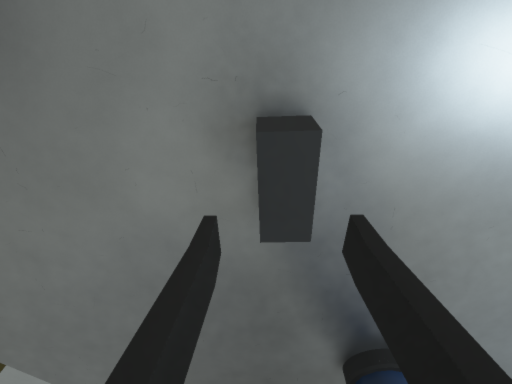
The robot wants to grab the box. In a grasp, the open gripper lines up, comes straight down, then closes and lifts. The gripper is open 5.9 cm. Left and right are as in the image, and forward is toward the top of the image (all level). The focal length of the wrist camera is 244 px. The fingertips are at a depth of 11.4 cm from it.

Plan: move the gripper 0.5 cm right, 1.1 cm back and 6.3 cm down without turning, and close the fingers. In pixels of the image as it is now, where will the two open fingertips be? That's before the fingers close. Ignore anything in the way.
(239, 188) and (322, 187)

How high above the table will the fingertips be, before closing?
1.5 cm

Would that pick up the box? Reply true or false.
true
